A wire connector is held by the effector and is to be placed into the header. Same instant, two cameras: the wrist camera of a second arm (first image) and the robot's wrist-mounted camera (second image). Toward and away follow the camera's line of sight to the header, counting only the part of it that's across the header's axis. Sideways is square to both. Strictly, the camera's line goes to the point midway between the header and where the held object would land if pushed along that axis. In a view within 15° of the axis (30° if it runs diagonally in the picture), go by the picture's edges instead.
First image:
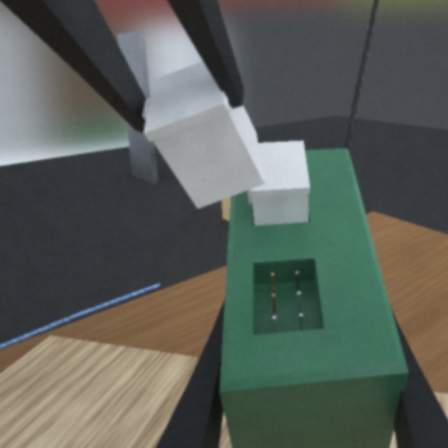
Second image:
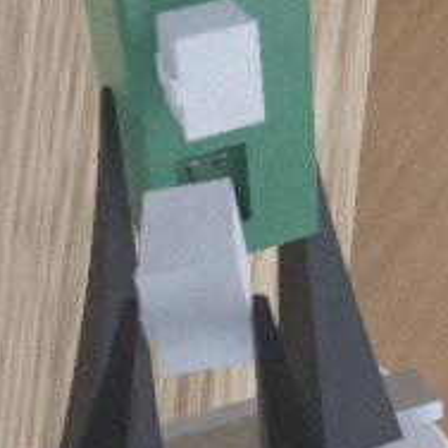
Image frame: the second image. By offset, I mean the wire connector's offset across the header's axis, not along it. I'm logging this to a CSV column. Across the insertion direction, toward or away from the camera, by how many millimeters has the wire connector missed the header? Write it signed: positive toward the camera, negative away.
16.8

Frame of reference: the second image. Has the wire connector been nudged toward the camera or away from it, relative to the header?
Toward it

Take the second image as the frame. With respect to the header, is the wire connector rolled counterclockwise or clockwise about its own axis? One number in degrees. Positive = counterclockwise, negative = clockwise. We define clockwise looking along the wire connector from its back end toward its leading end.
5

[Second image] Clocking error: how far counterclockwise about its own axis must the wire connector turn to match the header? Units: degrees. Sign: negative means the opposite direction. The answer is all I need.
-5

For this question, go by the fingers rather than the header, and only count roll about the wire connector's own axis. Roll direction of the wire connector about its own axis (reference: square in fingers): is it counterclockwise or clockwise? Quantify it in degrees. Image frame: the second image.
10 deg counterclockwise

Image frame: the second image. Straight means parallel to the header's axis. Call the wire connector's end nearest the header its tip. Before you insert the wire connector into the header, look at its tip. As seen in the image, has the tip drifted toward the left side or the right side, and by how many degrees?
The right side, 17 degrees

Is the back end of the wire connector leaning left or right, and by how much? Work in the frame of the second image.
Left, 17°

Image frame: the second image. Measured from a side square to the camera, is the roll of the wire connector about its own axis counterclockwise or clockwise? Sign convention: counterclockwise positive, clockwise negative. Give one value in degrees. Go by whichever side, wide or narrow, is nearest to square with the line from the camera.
10
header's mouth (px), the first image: (286, 293)
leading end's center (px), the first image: (229, 168)
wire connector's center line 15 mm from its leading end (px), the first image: (199, 114)
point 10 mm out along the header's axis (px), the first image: (285, 265)
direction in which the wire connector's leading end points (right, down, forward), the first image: [0.28, 0.73, 0.62]
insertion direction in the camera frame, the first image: [-0.02, 0.80, 0.60]
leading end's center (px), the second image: (197, 228)
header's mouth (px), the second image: (214, 191)
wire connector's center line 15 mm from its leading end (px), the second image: (198, 292)
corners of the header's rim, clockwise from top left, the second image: (174, 161), (245, 141), (252, 218), (184, 239)
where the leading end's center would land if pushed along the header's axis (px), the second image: (155, 148)
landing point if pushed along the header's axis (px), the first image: (239, 250)

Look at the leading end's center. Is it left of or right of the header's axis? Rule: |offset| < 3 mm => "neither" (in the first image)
left
